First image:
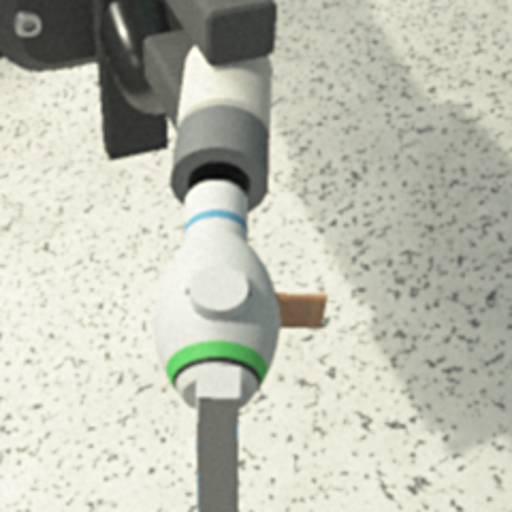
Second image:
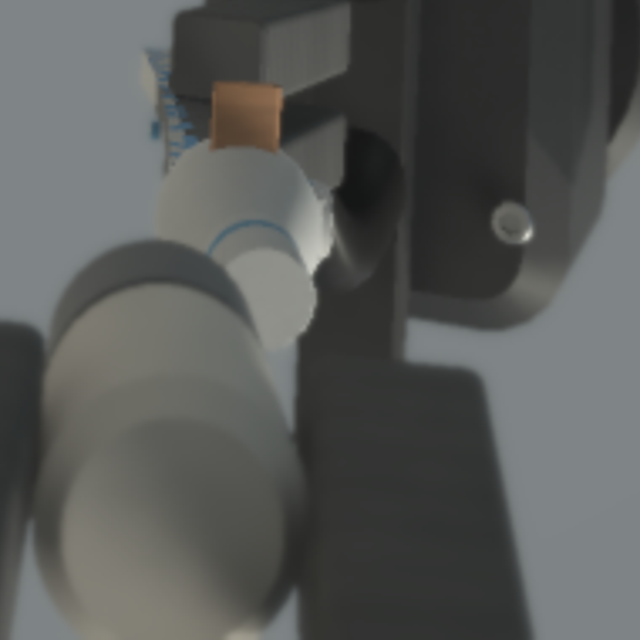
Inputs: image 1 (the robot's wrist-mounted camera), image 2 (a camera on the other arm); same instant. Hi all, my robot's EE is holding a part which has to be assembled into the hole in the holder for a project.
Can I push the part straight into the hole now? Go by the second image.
Not yet. Tilt the part's back end 4° further from the camera, pivoting on its tip. Shift the part 7.2 mm to the left and 2.2 mm nearer to the camera. Then guide it straight in.
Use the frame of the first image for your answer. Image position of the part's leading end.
[216, 202]
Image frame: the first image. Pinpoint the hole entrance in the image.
[219, 184]
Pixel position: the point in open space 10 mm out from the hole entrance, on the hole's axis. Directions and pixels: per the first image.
[213, 245]
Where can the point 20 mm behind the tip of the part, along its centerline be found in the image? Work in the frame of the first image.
[216, 356]
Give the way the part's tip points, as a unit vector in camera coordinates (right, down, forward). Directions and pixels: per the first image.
[0.01, -0.70, 0.72]
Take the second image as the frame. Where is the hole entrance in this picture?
[151, 348]
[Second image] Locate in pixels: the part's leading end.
[263, 299]
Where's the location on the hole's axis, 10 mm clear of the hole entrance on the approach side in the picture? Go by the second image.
[146, 296]
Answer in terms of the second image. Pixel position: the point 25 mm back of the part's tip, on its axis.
[224, 186]
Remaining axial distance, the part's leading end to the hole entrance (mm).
10.6 mm
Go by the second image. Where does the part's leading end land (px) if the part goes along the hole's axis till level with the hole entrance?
[283, 354]
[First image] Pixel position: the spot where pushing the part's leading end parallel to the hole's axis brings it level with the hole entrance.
[222, 137]
